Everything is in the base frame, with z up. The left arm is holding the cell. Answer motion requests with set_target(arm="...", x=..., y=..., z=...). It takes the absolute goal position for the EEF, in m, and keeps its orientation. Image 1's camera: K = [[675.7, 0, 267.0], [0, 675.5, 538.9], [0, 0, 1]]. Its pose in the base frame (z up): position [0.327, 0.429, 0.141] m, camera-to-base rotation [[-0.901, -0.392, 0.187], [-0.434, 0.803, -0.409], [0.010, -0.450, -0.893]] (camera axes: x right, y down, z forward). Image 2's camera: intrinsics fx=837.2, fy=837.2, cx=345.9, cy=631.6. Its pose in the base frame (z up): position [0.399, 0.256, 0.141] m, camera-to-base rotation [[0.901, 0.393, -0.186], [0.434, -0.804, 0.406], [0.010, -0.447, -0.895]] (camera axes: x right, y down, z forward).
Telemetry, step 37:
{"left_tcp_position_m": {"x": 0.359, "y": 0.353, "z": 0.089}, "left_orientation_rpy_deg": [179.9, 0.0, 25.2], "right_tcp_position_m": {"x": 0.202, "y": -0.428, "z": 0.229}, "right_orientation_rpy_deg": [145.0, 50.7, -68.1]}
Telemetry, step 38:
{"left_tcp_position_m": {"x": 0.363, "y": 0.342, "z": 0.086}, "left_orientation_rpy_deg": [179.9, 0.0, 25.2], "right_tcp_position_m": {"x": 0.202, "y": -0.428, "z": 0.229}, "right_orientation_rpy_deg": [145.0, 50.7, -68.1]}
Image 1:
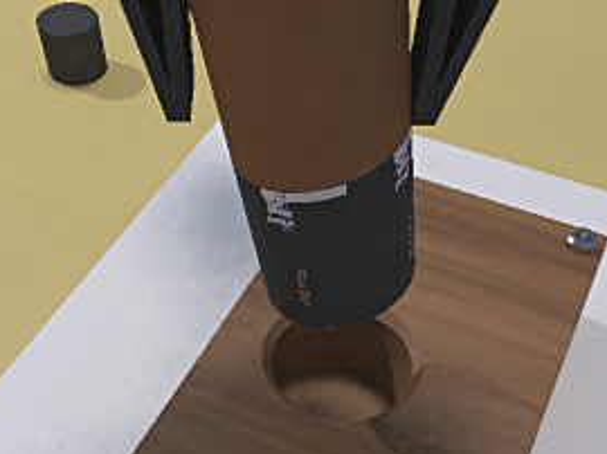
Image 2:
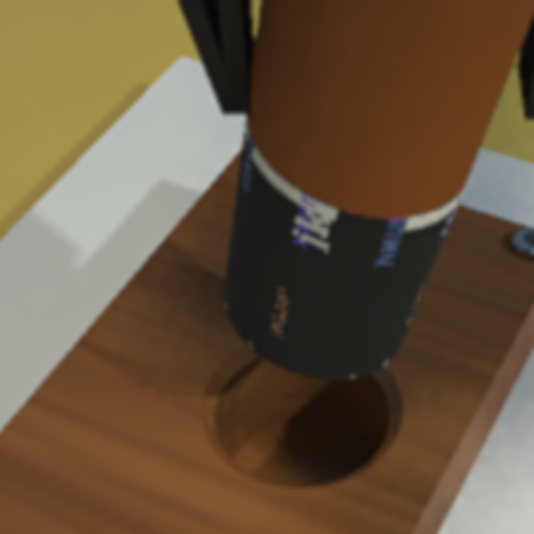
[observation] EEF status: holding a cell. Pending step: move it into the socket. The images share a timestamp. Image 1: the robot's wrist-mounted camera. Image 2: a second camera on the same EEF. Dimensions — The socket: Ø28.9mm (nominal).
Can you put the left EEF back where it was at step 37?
set_target(arm="left", x=0.359, y=0.353, z=0.089)

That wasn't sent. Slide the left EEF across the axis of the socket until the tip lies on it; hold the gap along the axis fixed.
set_target(arm="left", x=0.360, y=0.341, z=0.086)

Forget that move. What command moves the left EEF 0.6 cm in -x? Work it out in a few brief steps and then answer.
Now at {"x": 0.363, "y": 0.342, "z": 0.086}
Move by {"x": -0.006, "y": 0.000, "z": 0.000}
x: 0.363 - 0.006 = 0.357
y: 0.342 + 0.000 = 0.342
z: 0.086 + 0.000 = 0.086
So: set_target(arm="left", x=0.357, y=0.342, z=0.086)
